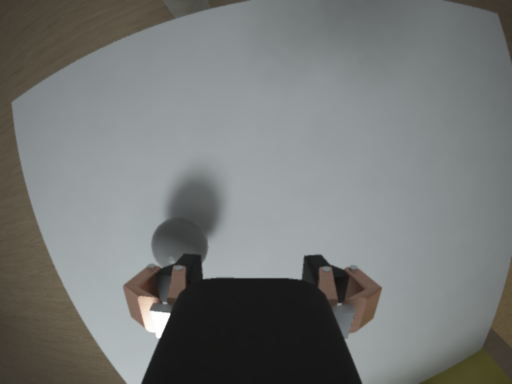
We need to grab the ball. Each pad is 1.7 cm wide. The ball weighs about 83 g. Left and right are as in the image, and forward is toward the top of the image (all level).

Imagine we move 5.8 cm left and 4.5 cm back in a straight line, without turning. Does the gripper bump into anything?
No
